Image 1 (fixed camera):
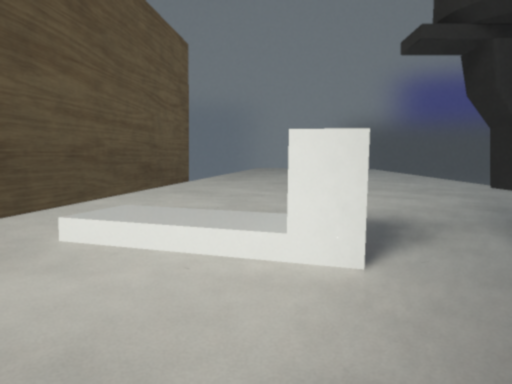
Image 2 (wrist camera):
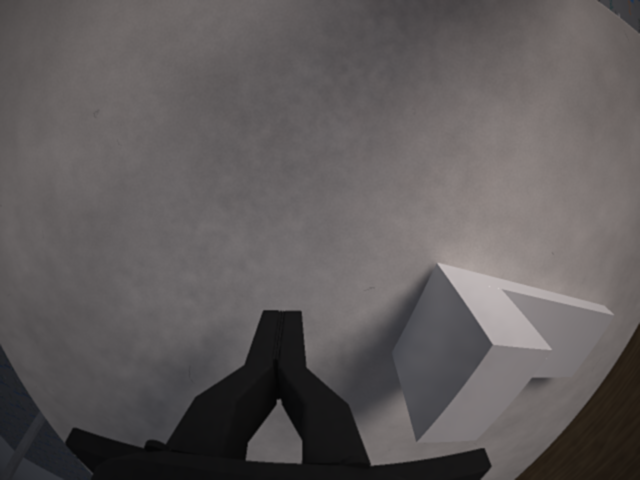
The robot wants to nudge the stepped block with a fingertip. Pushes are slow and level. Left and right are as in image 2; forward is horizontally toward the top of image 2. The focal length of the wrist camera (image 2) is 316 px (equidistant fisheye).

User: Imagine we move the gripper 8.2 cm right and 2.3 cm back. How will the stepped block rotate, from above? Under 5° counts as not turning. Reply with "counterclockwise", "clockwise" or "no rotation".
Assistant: no rotation

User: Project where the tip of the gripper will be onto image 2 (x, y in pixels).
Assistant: [478, 361]

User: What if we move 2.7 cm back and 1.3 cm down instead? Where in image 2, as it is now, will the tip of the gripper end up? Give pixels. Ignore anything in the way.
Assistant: [289, 359]

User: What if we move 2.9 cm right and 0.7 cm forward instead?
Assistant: [366, 315]

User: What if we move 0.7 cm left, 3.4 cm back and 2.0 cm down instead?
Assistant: [276, 359]
